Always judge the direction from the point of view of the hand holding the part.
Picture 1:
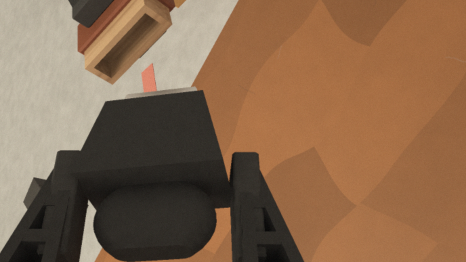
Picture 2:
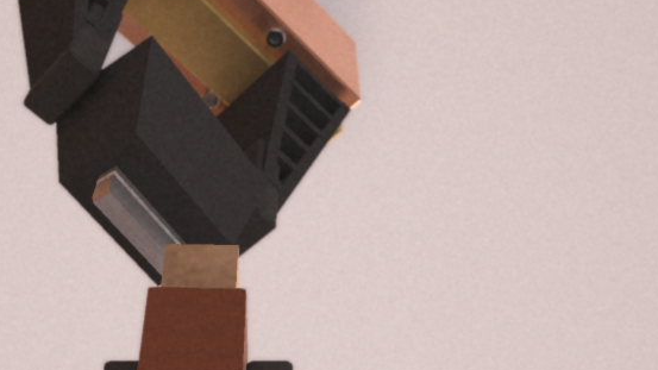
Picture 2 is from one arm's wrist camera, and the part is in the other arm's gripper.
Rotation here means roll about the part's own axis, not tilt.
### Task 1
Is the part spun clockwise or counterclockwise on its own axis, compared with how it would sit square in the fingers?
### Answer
Counterclockwise
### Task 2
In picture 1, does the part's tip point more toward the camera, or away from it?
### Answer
Away
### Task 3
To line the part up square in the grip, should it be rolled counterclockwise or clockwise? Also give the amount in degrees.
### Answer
Clockwise, 11°
